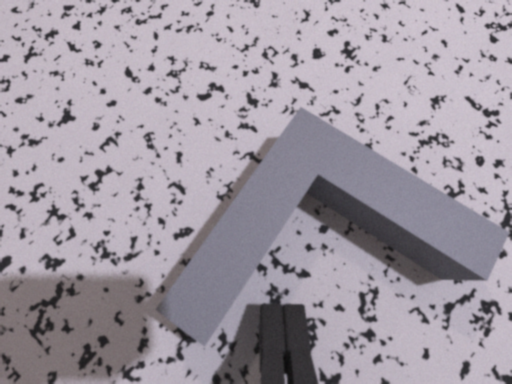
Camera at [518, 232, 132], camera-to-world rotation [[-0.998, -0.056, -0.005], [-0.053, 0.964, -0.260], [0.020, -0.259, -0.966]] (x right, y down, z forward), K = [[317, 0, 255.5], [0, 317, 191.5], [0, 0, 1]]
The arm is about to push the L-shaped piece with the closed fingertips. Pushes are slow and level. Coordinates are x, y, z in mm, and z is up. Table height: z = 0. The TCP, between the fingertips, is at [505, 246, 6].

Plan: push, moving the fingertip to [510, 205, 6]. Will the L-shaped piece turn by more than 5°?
Yes.

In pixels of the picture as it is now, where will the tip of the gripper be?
[273, 208]

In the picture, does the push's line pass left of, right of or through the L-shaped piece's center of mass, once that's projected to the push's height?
Left of it
